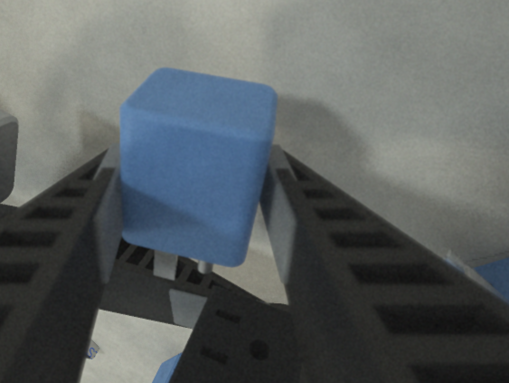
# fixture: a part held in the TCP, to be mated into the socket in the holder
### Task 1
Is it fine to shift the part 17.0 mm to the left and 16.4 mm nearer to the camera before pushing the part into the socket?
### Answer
No. That move goes the wrong way. Tilt the part's back end 3 degrees to the left and 4 degrees further from the camera, pivoting on its tip. Turn it 10 degrees clockwise, as seen from its back end. Move the part 17.0 mm to the right and 16.4 mm nearer to the camera. Then push it straight in.

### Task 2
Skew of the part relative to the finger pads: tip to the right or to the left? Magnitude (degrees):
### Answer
5 degrees left
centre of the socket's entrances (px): x=238, y=341
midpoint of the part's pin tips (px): x=186, y=263
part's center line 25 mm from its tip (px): x=193, y=201
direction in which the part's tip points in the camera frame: [-0.10, 0.86, 0.50]
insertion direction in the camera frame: [-0.05, 0.90, 0.44]
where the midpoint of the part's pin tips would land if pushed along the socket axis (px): x=185, y=286
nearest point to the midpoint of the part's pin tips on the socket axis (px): x=242, y=317
